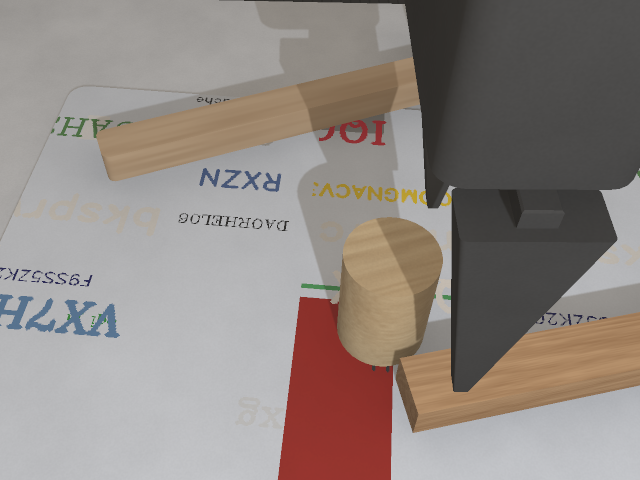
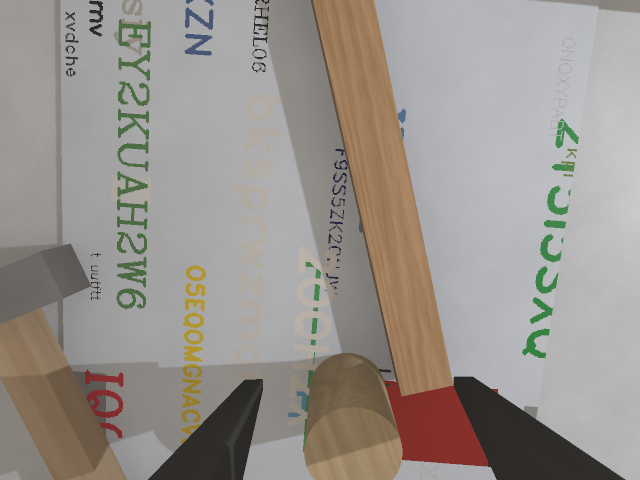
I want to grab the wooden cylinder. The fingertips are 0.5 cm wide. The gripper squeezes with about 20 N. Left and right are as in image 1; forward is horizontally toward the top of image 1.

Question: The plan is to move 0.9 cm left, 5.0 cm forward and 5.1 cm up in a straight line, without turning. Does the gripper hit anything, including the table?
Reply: No.
